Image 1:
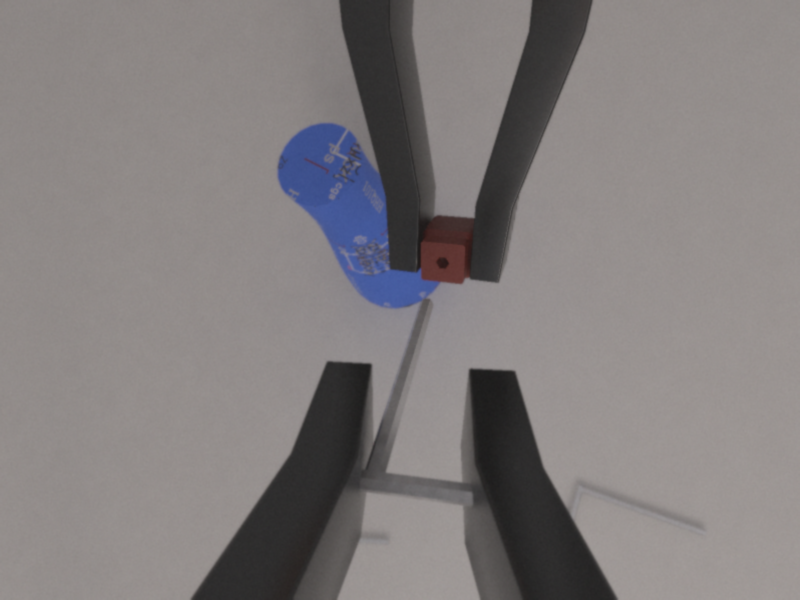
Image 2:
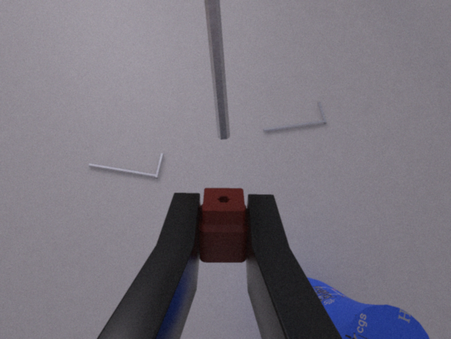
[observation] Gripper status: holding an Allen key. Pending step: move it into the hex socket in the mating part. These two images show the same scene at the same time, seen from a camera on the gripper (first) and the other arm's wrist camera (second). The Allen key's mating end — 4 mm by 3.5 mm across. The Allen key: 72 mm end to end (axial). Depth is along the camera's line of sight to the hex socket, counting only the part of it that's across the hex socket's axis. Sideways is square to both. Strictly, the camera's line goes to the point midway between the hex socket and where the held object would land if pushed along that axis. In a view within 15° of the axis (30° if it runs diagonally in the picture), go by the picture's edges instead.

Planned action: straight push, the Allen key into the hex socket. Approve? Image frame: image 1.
No. Swing the Allen key's back end 5° left, pivoting on its leading end. Move the Allen key 1.7 mm left and 3.2 mm toward the camera. Then push it straight in.

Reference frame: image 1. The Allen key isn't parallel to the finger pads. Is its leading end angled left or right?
right

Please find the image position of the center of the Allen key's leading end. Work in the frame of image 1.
(427, 303)

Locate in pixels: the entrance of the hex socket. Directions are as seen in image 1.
(442, 263)

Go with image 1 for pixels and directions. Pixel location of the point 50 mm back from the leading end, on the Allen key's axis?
(393, 413)

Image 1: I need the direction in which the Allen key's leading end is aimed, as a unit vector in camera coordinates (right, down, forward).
[0.19, -0.46, 0.87]

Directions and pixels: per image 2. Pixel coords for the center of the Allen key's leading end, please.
(224, 137)

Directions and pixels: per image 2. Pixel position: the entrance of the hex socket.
(223, 198)

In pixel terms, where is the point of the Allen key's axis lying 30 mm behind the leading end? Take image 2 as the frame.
(215, 37)

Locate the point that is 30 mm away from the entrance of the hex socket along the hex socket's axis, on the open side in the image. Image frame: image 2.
(225, 116)

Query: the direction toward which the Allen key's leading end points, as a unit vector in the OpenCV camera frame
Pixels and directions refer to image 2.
[0.08, 0.86, 0.50]

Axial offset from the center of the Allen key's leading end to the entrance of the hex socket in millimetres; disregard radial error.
21.4 mm

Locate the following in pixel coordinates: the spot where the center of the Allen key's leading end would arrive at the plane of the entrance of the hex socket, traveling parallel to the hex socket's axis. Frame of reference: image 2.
(223, 192)

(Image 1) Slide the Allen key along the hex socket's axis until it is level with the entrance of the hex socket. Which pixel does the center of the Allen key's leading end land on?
(442, 273)
